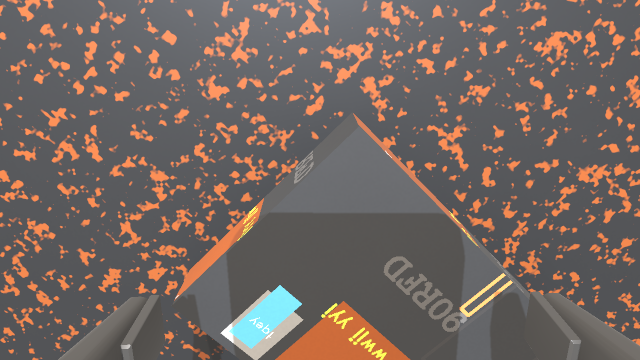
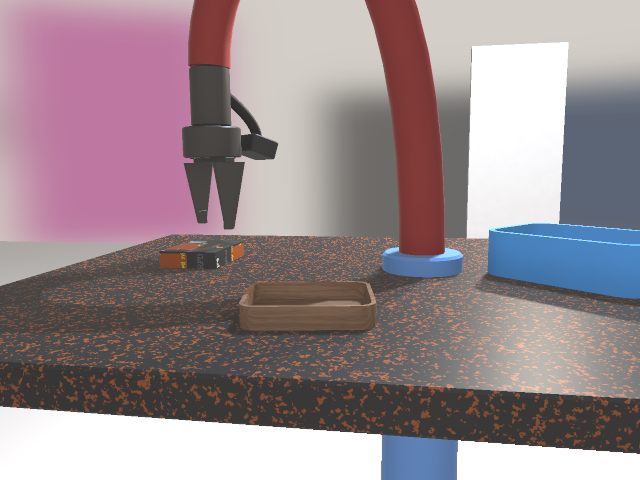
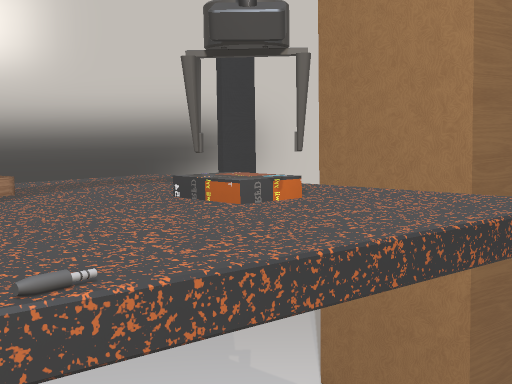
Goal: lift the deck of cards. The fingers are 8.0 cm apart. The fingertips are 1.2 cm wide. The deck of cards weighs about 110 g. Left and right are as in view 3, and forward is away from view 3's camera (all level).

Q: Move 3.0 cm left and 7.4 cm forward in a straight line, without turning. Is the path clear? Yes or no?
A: Yes
